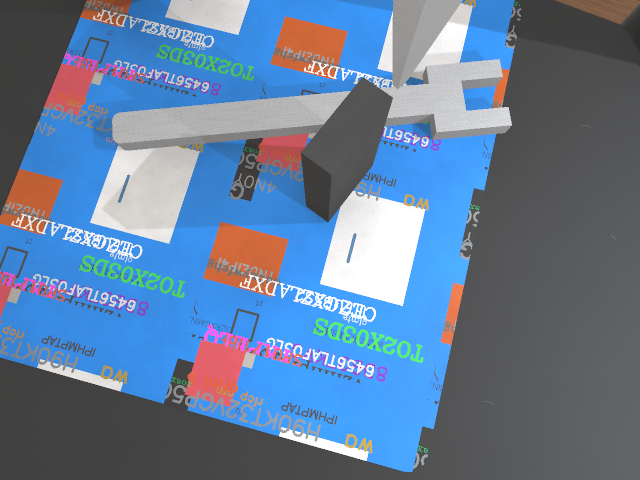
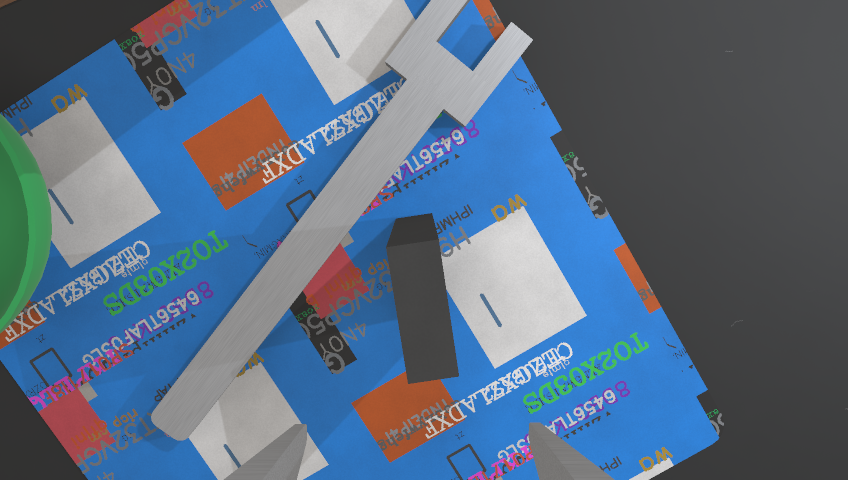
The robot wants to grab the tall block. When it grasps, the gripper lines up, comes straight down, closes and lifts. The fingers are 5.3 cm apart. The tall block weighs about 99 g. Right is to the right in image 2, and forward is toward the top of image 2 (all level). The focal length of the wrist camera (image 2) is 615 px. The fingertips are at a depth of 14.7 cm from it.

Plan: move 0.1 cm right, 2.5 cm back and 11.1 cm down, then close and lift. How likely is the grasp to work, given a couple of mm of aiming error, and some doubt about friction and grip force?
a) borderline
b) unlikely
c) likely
a
